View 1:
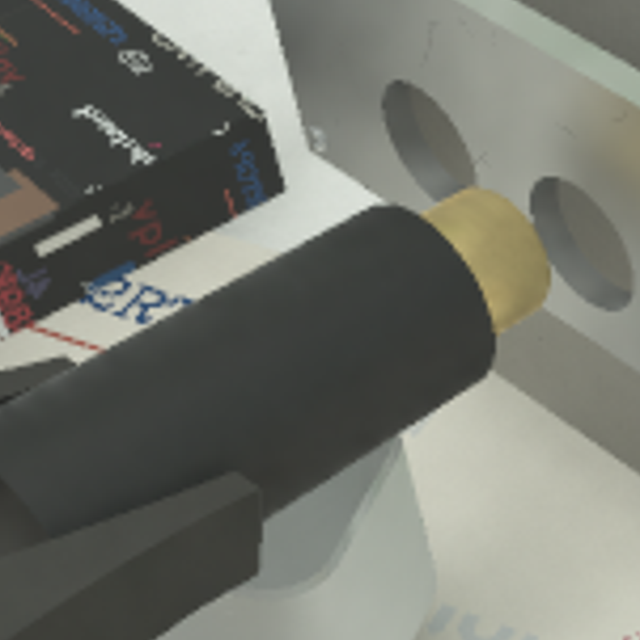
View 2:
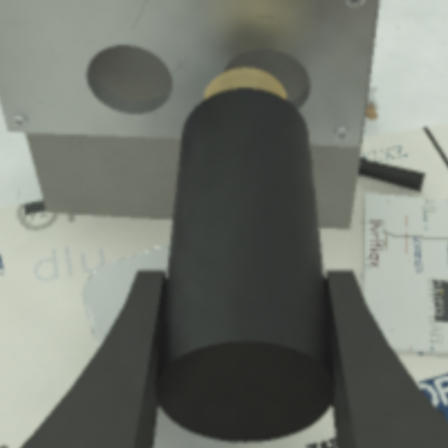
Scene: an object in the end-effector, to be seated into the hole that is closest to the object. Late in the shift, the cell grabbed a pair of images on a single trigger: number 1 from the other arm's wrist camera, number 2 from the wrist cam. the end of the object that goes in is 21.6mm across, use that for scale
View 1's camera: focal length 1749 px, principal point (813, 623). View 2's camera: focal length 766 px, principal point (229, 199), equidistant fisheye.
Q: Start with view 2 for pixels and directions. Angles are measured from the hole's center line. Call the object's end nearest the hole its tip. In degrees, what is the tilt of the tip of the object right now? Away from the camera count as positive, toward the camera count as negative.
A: +6.6°

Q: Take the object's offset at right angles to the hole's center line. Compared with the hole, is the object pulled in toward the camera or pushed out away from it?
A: Pulled in

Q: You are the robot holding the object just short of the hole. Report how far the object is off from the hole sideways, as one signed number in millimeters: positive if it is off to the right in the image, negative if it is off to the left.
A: -5.0 mm

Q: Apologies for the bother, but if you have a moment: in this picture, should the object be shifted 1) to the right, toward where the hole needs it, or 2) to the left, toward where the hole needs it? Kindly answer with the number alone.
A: 1

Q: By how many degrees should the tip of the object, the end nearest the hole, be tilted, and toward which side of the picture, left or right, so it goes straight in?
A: 3.9° to the right

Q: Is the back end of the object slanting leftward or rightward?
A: It slants rightward.
